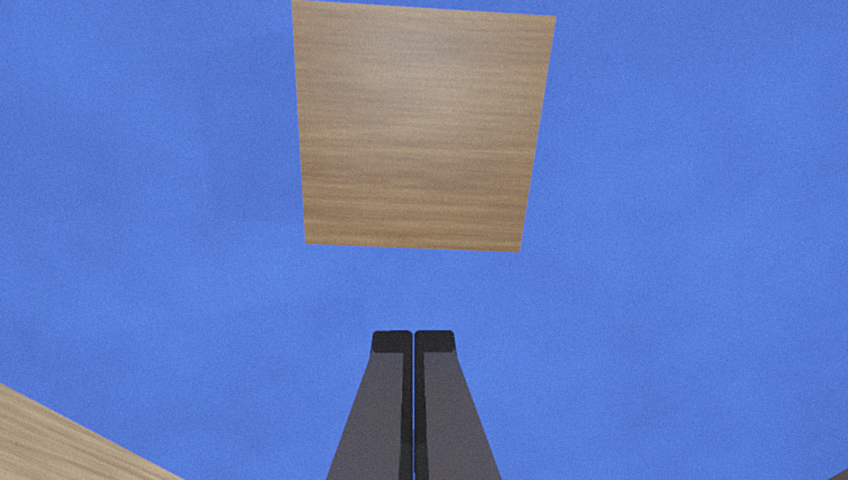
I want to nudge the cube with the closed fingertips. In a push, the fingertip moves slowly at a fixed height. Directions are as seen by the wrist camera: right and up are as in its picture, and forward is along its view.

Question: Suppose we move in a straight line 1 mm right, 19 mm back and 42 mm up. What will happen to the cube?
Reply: It slides along with almost no turn.

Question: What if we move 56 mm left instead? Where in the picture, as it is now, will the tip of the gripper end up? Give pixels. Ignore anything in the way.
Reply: (203, 356)

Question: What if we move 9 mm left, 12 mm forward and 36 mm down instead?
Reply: (382, 470)

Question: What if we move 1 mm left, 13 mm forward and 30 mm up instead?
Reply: (409, 243)
